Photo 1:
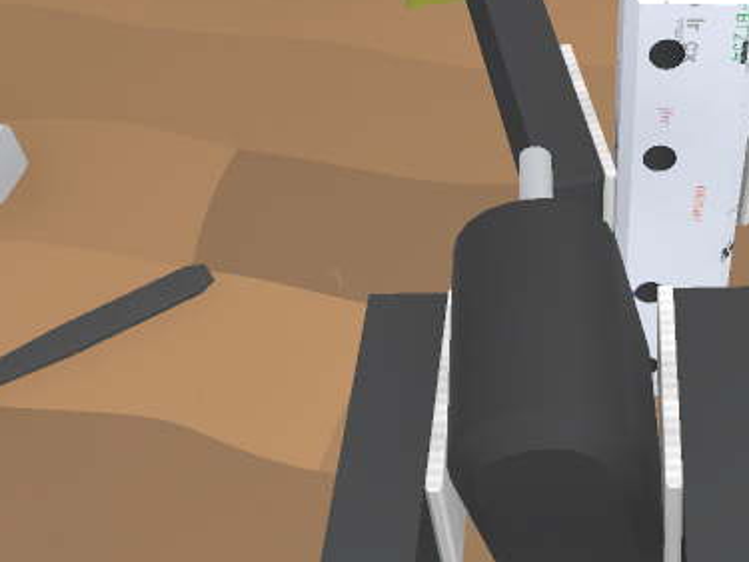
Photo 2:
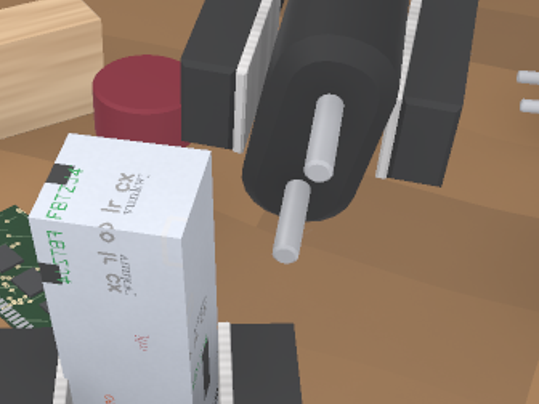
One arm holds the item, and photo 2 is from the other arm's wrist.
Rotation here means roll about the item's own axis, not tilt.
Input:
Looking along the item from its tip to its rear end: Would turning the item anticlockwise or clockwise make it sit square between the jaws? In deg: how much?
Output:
anticlockwise, 11°

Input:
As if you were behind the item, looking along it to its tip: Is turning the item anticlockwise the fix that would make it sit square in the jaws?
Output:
no

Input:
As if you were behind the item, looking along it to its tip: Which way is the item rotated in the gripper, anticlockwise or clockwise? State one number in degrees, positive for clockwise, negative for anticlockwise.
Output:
-11

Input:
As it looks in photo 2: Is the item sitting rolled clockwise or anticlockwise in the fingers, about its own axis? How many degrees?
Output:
clockwise, 11°
